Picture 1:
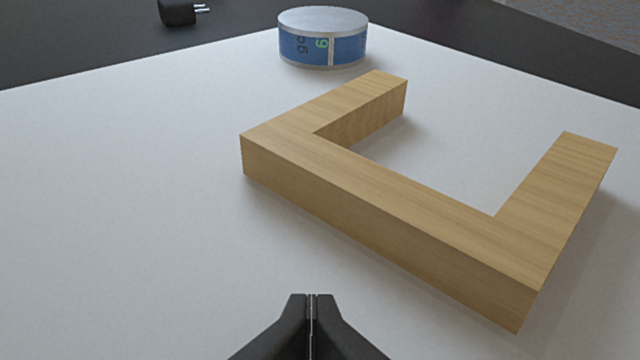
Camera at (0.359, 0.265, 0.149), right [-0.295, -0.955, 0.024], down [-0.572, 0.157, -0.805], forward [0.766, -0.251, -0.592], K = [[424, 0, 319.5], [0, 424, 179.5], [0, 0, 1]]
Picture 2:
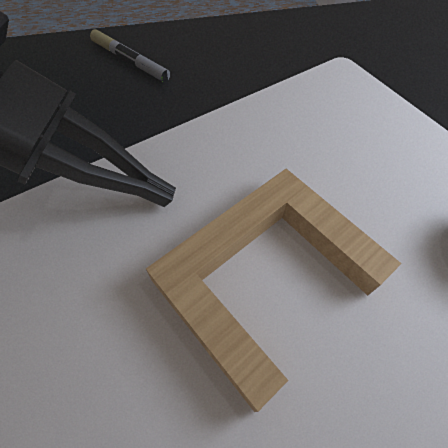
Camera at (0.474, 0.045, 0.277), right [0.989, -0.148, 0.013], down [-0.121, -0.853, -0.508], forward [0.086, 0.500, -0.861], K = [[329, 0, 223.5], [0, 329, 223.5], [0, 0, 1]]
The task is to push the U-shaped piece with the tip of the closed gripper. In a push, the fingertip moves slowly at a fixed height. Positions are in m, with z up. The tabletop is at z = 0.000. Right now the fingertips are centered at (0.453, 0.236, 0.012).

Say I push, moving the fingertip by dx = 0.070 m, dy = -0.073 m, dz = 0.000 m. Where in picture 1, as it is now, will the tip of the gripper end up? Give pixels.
(403, 180)

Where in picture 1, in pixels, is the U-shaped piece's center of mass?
(410, 172)

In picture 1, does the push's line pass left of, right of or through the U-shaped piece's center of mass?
Through it

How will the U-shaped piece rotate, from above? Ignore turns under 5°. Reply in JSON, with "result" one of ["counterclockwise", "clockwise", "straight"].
{"result": "straight"}

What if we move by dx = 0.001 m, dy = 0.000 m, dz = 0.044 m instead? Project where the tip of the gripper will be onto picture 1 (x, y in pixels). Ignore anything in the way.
(312, 229)

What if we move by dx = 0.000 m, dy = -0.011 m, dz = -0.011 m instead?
(336, 327)

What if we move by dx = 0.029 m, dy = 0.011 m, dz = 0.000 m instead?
(267, 266)
